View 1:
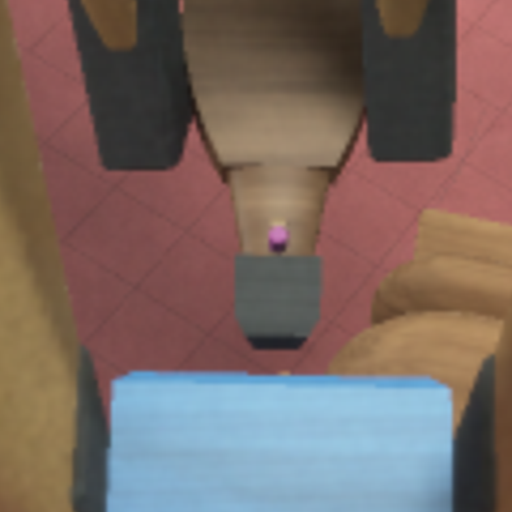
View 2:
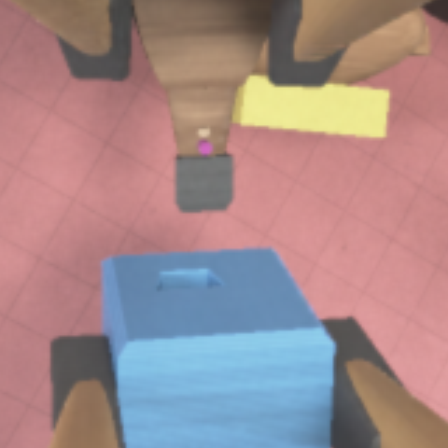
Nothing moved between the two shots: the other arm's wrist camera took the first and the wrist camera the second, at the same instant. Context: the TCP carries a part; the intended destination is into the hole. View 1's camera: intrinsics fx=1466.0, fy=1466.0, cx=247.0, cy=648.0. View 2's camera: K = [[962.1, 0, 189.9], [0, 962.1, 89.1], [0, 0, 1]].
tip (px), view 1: (276, 342)
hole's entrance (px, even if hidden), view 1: (253, 448)
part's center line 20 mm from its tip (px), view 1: (279, 154)
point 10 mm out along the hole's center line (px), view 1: (256, 349)
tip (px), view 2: (201, 208)
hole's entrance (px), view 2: (187, 278)
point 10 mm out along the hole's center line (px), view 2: (187, 212)
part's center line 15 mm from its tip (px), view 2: (201, 104)
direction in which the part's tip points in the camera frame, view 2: [0.00, 0.97, 0.23]
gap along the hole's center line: 11 mm
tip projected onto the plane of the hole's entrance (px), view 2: (201, 278)
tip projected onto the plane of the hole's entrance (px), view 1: (274, 448)
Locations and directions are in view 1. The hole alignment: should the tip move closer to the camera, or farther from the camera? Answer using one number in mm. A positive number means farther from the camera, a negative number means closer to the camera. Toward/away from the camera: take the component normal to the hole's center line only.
0
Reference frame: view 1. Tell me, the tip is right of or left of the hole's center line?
right
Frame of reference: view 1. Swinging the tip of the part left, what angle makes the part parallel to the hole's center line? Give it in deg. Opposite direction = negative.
+0.4
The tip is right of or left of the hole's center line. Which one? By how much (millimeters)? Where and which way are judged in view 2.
2 mm right
